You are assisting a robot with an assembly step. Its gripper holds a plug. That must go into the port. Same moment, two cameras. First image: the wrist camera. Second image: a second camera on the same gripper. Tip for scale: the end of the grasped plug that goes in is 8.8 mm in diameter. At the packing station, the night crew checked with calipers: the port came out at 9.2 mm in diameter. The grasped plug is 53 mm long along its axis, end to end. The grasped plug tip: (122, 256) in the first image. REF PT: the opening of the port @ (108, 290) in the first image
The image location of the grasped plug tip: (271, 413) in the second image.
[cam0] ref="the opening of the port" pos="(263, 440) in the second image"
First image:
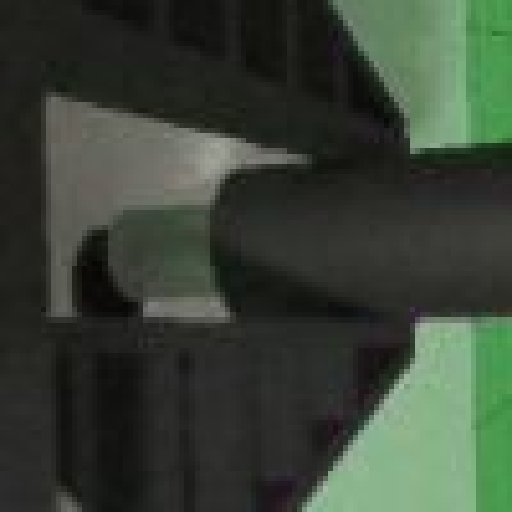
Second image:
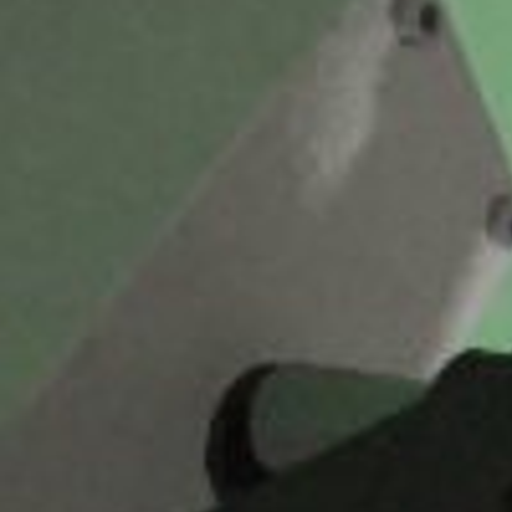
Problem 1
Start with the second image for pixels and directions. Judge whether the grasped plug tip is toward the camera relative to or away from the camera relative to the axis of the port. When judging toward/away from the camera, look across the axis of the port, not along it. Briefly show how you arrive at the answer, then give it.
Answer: The second image: tip at (271, 413), port at (263, 440)
The first image: tip at (122, 256), port at (108, 290)
Let g be the gap along the axis, d the offset away from the second image's camera, and s the offset downward in the second image
s ≈ -2.1 mm
In the second image it looks 0.1 mm out along the axis: 0.85 g + 0.52 d = 0.1
In the first image it looks -3.3 mm across the axis (down is positive): 0.78 d + 0.62 s = -3.3
Solving: g = 1.7 mm, d = -2.6 mm
So: Toward

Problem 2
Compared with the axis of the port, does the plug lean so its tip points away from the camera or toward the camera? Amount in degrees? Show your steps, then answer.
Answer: Tip at (271, 413)
10 mm back along its center line: (410, 434)
If it were straight, that would be at (410, 434)
The difference has a component of 0.0 px away from the camera
At about 7.18 px/mm, that's 0.0 / 7.18 = 0.0 mm
Its tail end leans asin(0.0 / 10) = 0° that way
So: 0 degrees

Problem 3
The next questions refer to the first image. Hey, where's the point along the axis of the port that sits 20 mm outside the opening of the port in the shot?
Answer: (292, 280)

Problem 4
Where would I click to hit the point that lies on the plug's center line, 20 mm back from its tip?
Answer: (307, 243)

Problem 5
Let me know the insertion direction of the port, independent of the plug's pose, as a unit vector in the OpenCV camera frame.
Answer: [-0.92, 0.04, 0.39]

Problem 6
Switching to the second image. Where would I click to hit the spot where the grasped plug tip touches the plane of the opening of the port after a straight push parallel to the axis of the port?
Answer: (247, 410)

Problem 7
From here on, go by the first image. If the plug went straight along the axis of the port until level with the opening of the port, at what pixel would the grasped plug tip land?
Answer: (107, 257)

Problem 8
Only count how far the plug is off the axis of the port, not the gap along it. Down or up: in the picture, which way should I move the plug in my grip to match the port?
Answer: down

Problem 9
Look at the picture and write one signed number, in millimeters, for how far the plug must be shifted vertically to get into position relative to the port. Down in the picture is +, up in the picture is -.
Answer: +3.3 mm
